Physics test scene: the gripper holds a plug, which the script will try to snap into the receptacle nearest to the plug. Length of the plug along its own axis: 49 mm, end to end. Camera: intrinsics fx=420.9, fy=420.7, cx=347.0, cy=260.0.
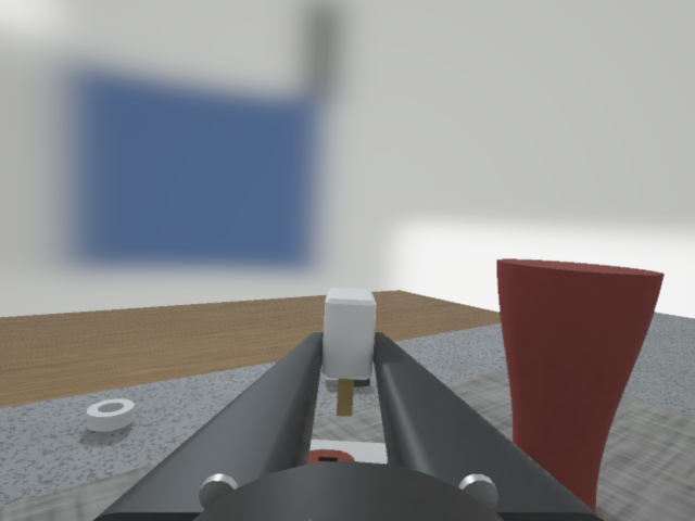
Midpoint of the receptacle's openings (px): (327, 467)

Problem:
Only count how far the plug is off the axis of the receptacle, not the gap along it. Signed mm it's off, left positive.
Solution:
-5.6 mm
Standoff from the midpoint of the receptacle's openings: 23.7 mm
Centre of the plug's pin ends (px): (344, 408)
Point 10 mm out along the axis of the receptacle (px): (328, 444)
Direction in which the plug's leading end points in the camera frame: [-0.05, 1.00, 0.08]

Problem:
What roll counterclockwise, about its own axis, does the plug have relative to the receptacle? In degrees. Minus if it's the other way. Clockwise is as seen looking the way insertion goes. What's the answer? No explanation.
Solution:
0

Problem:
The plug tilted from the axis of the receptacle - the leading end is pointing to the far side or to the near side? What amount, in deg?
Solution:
0°

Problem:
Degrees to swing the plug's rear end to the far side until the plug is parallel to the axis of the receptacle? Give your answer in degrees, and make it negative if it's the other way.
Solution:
0

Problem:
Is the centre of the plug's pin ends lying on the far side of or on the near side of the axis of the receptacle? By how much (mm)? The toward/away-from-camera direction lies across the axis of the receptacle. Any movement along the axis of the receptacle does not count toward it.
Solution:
3.9 mm to the far side

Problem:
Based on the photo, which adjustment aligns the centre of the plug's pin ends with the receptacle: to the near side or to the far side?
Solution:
Near side
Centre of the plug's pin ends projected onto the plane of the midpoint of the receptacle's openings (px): (341, 463)
